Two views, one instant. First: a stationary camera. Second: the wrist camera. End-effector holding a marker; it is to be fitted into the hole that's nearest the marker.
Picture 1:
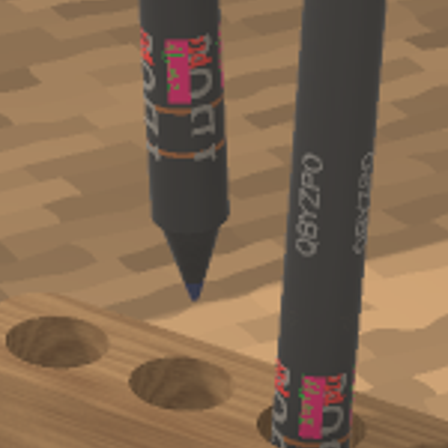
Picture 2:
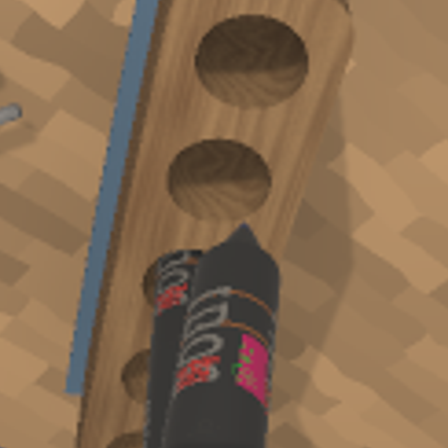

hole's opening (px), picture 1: [182, 383]
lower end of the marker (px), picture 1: [194, 298]
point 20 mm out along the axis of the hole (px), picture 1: [188, 286]
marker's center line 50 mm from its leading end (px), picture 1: [181, 52]
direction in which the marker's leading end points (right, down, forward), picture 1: [0.08, 0.87, 0.49]
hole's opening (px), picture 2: [218, 181]
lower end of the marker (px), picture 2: [244, 226]
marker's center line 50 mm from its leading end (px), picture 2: [221, 393]
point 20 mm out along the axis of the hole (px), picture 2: [218, 240]
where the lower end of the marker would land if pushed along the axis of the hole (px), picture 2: [244, 182]
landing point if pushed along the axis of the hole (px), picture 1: [190, 371]
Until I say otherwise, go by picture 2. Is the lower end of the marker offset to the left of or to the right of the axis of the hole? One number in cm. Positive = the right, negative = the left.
+0.46
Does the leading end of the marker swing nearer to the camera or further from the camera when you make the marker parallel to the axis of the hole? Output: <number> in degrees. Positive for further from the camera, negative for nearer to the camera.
-4.6
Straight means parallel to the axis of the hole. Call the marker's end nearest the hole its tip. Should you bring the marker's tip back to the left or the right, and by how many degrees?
The left, 4.2°
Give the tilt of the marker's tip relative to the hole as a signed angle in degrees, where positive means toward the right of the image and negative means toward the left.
+4.2°
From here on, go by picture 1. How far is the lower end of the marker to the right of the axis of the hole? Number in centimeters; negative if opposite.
+0.14
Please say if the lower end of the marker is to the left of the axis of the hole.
no
